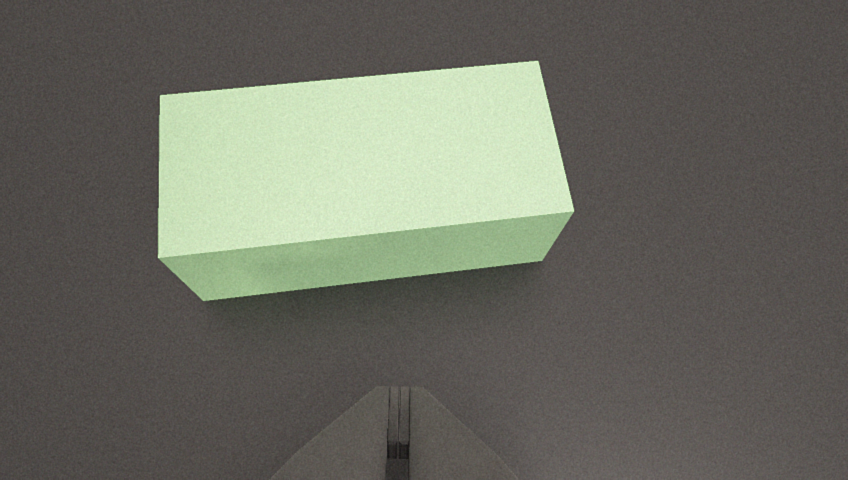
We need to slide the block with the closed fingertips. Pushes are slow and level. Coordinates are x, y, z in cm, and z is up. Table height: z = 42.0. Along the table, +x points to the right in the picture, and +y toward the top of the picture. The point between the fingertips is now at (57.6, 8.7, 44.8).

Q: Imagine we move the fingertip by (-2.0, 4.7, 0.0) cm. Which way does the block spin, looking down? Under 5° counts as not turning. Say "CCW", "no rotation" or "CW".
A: CW

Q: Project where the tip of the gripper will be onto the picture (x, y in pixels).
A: (315, 188)

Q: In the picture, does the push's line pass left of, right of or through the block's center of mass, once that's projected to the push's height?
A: Left of it

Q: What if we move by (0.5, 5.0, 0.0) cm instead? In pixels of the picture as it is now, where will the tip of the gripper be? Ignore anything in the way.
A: (425, 178)

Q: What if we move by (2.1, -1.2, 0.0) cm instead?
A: (504, 453)

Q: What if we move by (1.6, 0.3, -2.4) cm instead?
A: (465, 394)

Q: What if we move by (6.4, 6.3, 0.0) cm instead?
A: (662, 135)
